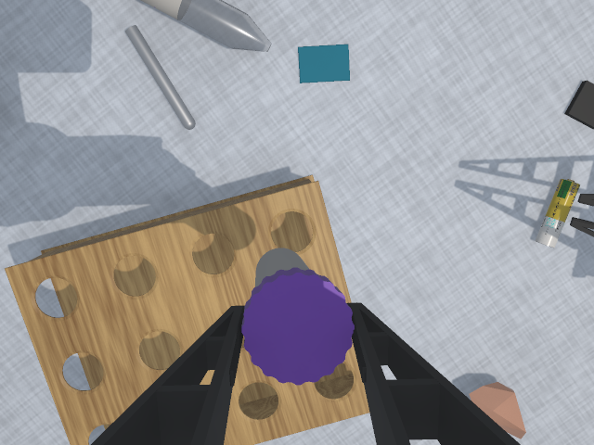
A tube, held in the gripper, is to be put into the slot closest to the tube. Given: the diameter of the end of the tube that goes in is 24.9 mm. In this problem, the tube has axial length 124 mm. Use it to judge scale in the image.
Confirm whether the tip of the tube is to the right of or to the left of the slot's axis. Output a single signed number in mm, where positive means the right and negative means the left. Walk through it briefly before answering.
Tip at (280, 272), slot at (292, 232)
Gap along the axis ≈ 81.2 mm
Pushed straight in, it lands at (279, 242)
Its miss has a component of 12.3 px to the left
Scale that way ≈ 1.56 px/mm
Offset = 12.3 / 1.56 = 7.9 mm
=> -7.9
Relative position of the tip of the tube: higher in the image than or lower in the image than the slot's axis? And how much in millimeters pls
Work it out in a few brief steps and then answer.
Tip at (280, 272), slot at (292, 232)
Gap along the axis ≈ 81.2 mm
Pushed straight in, it lands at (279, 242)
Its miss has a component of 9.4 px toward the bottom of the picture
Scale that way ≈ 1.53 px/mm
Offset = 9.4 / 1.53 = 6.1 mm
=> Lower, 6.1 mm
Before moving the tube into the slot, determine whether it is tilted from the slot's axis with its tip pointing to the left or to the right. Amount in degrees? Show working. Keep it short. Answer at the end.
Tip at (280, 272)
50 mm back along its center line: (285, 287)
If it were straight, that would be at (281, 302)
The difference has a component of 3.9 px to the right
At about 2.45 px/mm, that's 3.9 / 2.45 = 1.6 mm
Its rear end leans asin(1.6 / 50) = 2° that way, so its tip points to the left
=> Left, 2°
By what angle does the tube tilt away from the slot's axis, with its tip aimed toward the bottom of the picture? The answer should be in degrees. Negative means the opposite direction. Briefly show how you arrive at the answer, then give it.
Tip at (280, 272)
50 mm back along its center line: (285, 287)
If it were straight, that would be at (281, 302)
The difference has a component of 14.0 px toward the top of the picture
At about 2.37 px/mm, that's 14.0 / 2.37 = 5.9 mm
Its rear end leans asin(5.9 / 50) = 7° that way, so its tip points toward the bottom of the picture
=> 7
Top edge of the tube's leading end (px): (280, 250)
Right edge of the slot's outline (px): (312, 232)
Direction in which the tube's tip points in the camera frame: [-0.07, -0.03, 1.00]
